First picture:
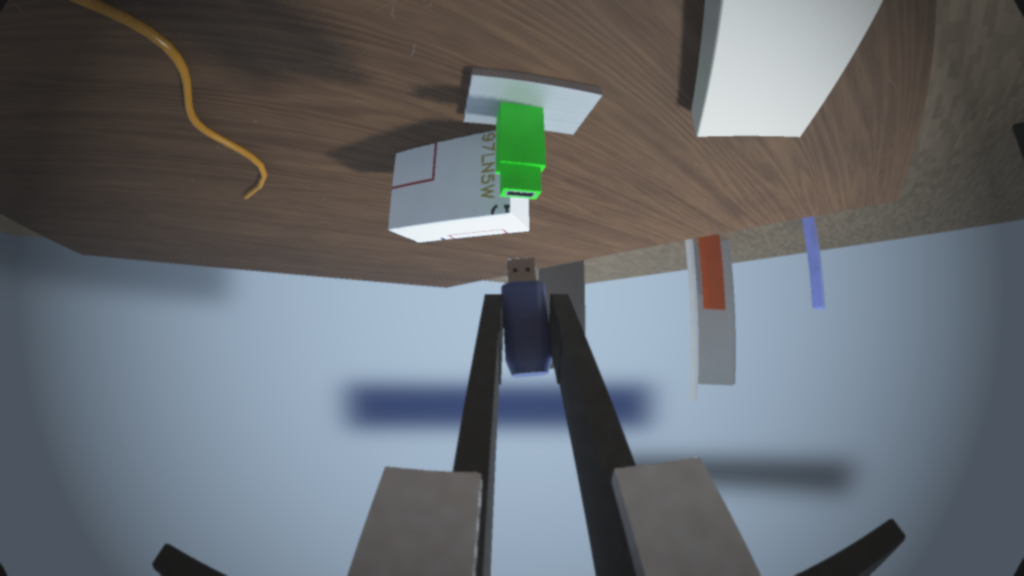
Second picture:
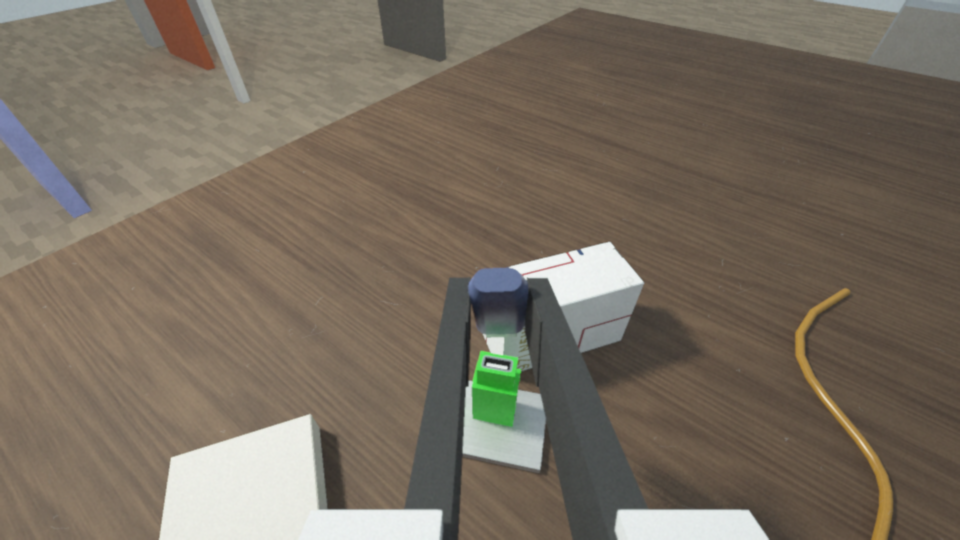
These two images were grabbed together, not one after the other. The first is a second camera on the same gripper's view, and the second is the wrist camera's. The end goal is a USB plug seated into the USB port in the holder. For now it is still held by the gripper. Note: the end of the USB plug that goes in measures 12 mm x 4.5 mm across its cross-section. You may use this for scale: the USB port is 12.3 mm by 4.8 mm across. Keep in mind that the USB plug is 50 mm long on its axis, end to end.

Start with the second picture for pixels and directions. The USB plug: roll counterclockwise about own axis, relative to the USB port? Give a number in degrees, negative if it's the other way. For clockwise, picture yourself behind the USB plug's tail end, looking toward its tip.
+12

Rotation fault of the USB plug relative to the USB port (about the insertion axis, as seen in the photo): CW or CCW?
CCW

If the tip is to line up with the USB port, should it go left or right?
left

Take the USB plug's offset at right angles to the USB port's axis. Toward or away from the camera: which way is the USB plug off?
Toward the camera

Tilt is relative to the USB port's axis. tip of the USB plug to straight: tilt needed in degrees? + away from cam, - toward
-18°

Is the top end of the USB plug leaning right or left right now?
Left

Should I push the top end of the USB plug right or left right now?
Right

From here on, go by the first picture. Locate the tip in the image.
(520, 260)

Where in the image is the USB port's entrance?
(520, 193)

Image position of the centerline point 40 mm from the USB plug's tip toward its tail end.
(528, 350)

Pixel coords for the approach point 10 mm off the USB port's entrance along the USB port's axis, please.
(520, 213)

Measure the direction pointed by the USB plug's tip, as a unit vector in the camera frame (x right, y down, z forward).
[-0.06, -0.90, 0.42]

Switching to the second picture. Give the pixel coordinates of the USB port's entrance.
(497, 363)

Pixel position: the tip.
(501, 332)

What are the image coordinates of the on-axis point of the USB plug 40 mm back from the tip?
(498, 292)

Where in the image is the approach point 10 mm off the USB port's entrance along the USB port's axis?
(497, 351)

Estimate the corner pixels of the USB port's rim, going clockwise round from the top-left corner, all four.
(485, 356), (511, 361), (509, 370), (483, 365)

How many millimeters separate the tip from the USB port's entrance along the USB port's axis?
33.6 mm

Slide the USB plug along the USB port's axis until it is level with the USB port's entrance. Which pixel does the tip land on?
(498, 376)

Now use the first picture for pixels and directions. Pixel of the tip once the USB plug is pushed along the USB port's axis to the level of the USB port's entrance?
(519, 188)

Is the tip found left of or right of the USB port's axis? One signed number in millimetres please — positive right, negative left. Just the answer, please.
-0.1
